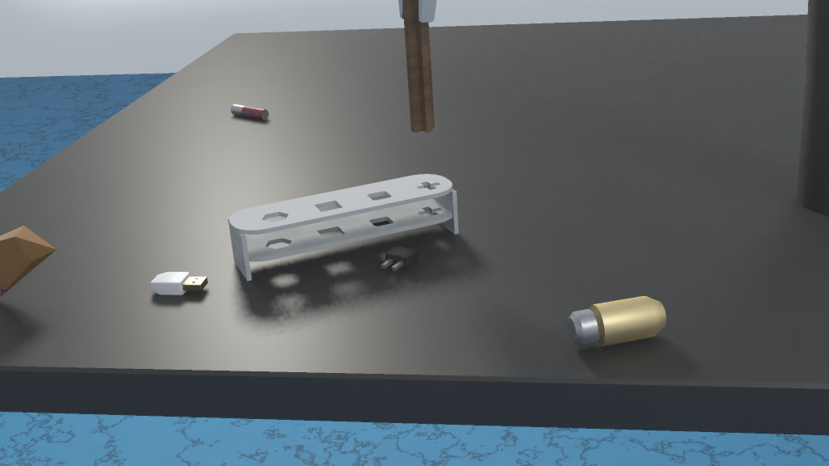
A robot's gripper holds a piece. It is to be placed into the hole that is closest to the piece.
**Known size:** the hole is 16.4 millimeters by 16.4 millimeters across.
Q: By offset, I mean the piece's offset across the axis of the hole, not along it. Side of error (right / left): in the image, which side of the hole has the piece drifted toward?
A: Left
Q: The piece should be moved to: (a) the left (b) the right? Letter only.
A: b
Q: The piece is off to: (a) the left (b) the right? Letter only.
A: a
